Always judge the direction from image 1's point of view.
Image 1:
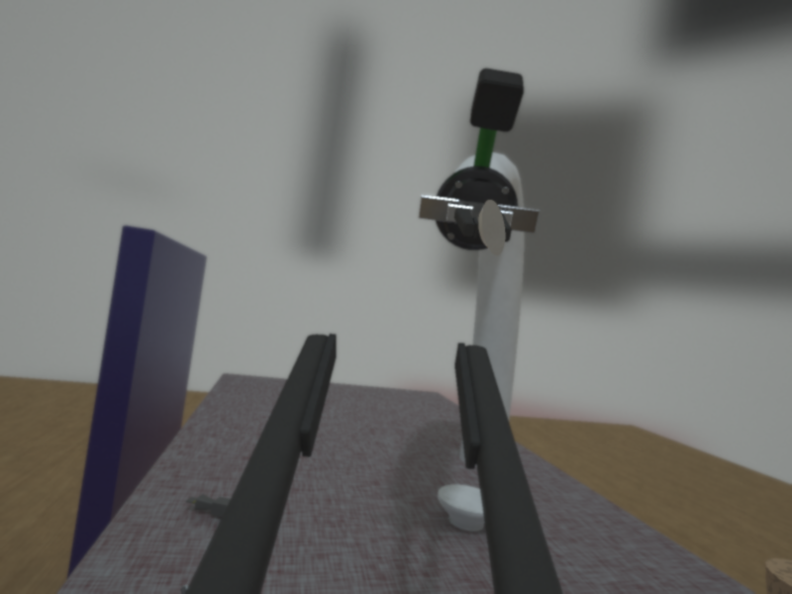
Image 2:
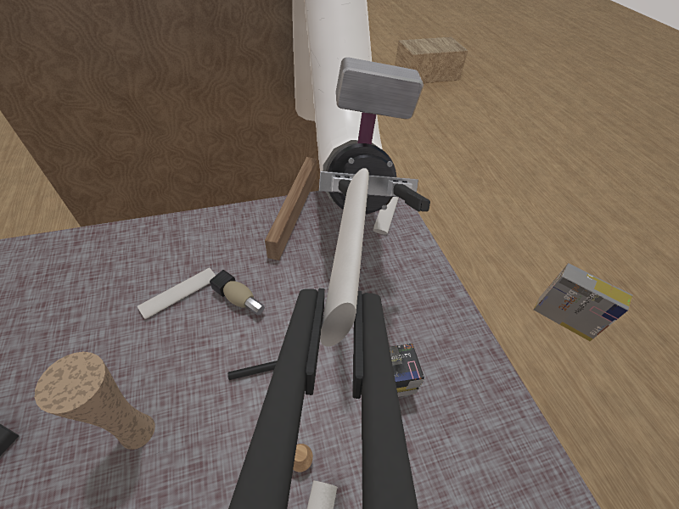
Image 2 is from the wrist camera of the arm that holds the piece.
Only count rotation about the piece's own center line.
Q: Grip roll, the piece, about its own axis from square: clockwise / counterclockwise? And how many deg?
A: counterclockwise, 18°

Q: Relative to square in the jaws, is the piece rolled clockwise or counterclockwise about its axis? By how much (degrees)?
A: counterclockwise, 18°
